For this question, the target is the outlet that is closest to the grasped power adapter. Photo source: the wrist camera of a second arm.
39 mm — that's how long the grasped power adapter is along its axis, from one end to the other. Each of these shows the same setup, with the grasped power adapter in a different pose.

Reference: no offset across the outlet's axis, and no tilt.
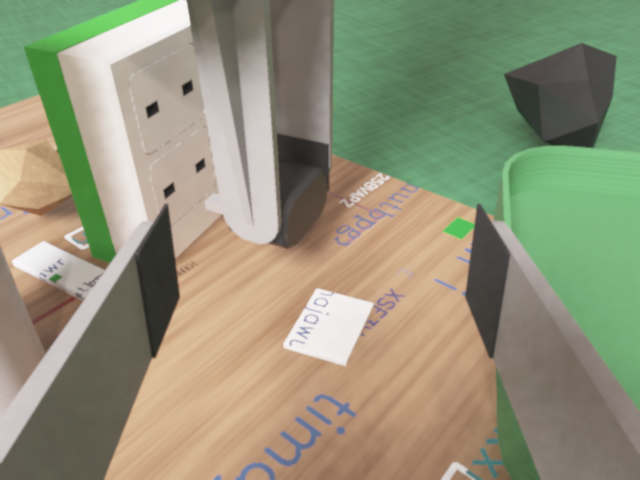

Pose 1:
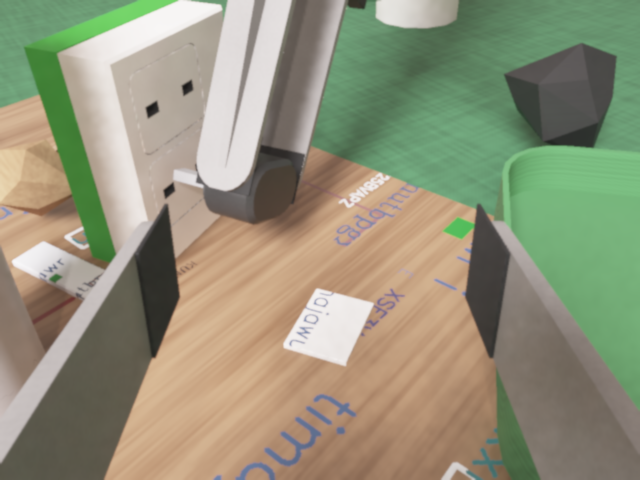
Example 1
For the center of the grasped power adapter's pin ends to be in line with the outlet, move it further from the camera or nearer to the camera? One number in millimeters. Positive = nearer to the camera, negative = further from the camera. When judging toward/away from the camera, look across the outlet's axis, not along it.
-2.8
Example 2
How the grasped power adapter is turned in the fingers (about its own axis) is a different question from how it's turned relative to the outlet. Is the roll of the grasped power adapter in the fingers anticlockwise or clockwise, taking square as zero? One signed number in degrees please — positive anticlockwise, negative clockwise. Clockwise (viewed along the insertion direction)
+13.3
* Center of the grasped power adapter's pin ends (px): (194, 170)
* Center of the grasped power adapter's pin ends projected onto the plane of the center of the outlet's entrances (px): (183, 168)

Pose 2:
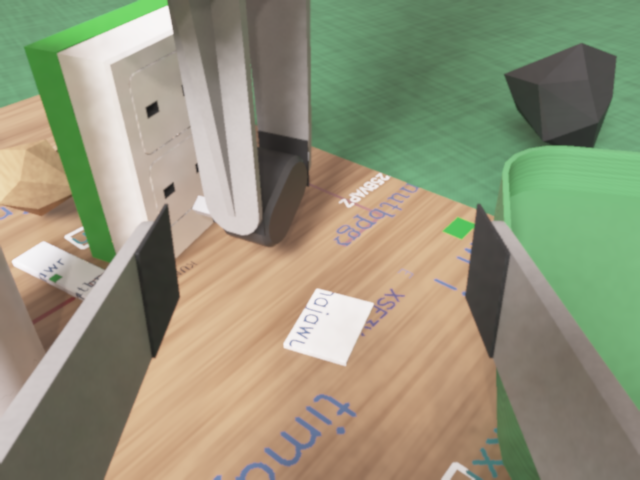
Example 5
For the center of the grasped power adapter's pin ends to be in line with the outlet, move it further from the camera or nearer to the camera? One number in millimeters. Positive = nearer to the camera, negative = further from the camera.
+3.0
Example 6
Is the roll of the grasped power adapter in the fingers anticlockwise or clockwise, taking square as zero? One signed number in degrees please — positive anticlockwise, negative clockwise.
+30.7
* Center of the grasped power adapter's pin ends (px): (207, 181)
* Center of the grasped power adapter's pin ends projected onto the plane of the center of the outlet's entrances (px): (189, 177)

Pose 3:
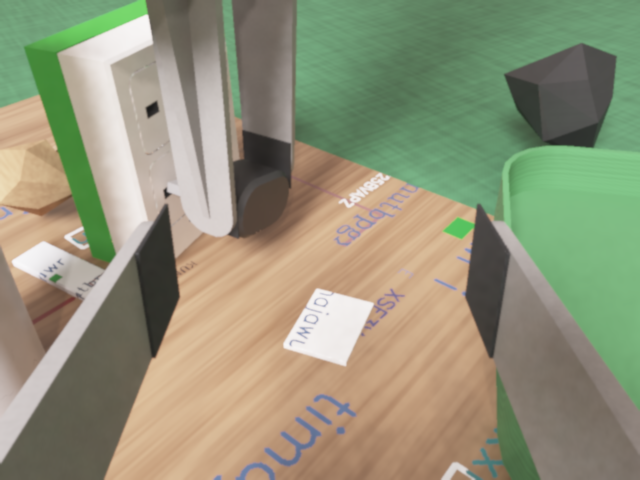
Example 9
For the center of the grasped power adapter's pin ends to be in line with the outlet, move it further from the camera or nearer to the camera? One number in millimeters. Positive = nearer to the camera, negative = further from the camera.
+0.2
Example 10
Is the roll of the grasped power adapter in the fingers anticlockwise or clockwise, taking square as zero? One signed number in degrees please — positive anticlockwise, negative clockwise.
-16.7
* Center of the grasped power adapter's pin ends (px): (188, 179)
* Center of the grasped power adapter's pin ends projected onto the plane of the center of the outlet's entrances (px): (185, 178)

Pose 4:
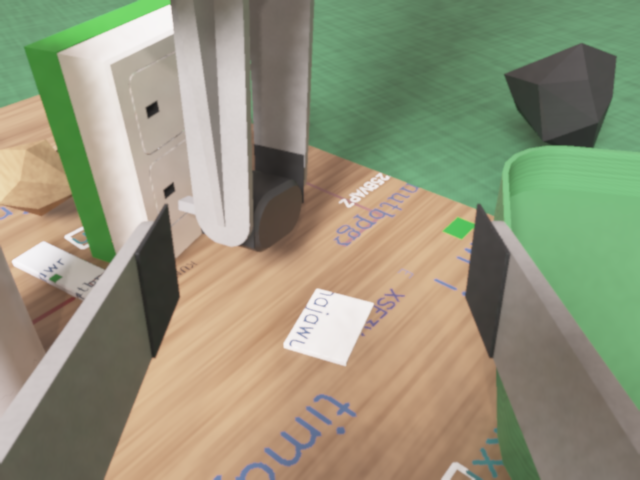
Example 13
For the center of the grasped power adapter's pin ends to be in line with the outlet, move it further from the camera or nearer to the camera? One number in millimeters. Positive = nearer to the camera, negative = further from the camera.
-2.1
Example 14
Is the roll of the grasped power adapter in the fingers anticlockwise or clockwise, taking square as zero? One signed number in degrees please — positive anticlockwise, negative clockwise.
-7.6
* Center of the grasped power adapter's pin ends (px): (199, 194)
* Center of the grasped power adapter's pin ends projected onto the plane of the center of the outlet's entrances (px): (179, 189)

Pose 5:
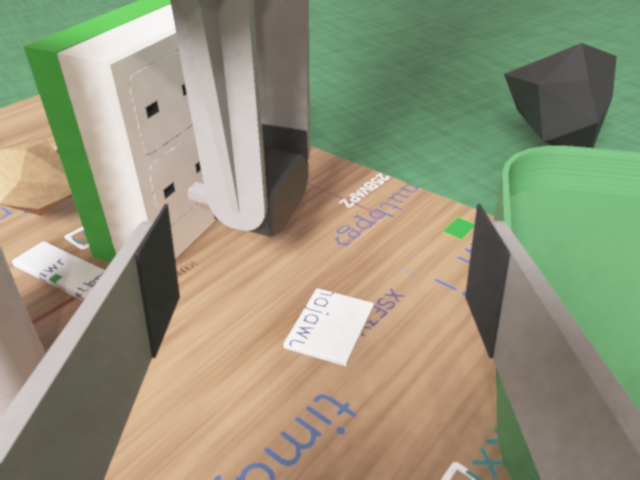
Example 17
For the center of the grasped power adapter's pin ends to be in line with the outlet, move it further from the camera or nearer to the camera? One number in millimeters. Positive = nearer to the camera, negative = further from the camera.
-2.2
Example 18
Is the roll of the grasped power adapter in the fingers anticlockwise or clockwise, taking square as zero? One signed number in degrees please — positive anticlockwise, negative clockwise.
+5.9
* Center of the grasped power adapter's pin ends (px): (205, 174)
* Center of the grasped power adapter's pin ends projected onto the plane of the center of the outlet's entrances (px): (184, 169)

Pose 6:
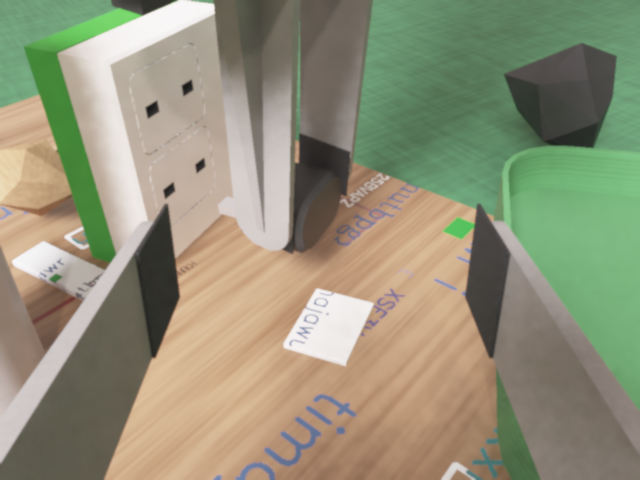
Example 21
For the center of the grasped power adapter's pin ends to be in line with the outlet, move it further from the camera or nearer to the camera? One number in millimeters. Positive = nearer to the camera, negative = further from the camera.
+0.1
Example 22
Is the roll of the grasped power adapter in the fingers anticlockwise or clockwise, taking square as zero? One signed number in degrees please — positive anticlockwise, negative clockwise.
-3.0
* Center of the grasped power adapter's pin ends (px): (237, 190)
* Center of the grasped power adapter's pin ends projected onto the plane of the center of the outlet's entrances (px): (185, 177)
